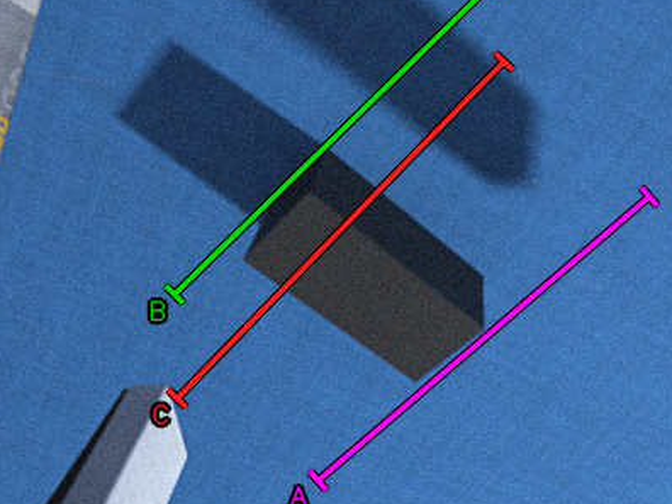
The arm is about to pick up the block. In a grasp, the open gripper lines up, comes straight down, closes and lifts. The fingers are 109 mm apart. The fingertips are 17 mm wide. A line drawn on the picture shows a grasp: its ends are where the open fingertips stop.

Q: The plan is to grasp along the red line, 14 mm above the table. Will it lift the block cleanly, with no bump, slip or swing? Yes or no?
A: Yes
